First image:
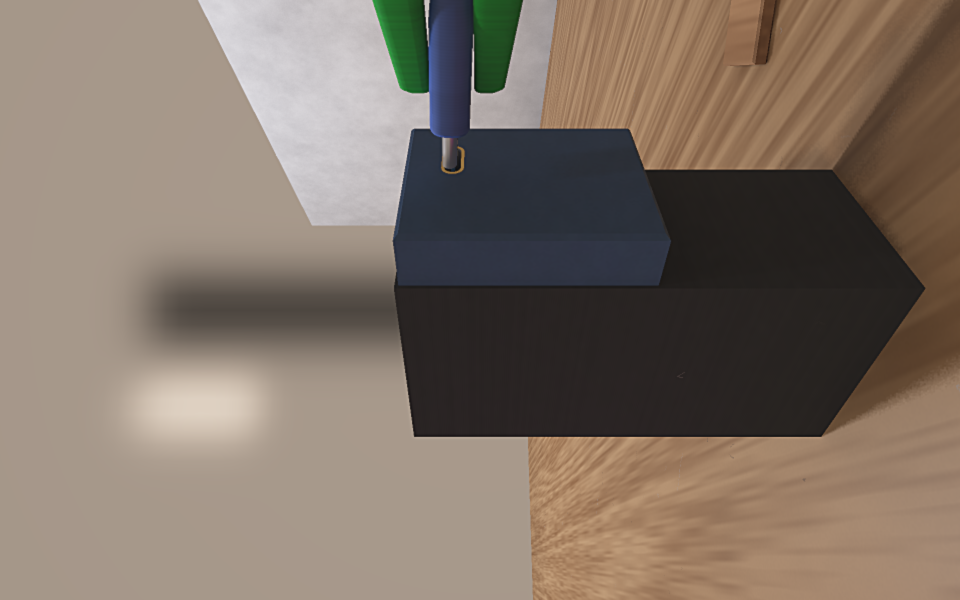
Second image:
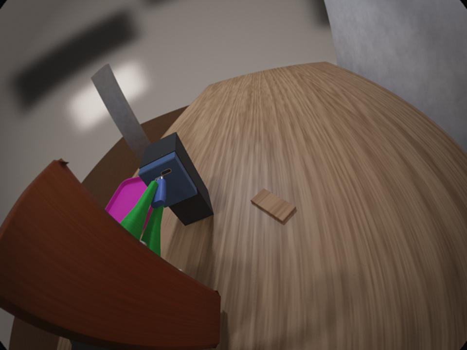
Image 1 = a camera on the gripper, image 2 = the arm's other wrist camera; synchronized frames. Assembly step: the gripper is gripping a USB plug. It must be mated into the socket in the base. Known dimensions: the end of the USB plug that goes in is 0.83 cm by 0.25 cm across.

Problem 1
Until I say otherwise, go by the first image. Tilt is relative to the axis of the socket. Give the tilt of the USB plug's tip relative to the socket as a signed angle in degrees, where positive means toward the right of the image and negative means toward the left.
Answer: -3°
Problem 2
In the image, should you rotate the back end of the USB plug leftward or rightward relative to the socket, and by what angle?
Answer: Leftward, 3°
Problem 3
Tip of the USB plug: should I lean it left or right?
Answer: Right.
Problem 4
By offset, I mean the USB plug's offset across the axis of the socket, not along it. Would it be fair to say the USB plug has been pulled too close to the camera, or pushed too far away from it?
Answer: pulled
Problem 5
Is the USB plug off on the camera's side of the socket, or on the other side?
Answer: the camera's side
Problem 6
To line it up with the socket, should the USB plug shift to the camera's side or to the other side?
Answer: the other side
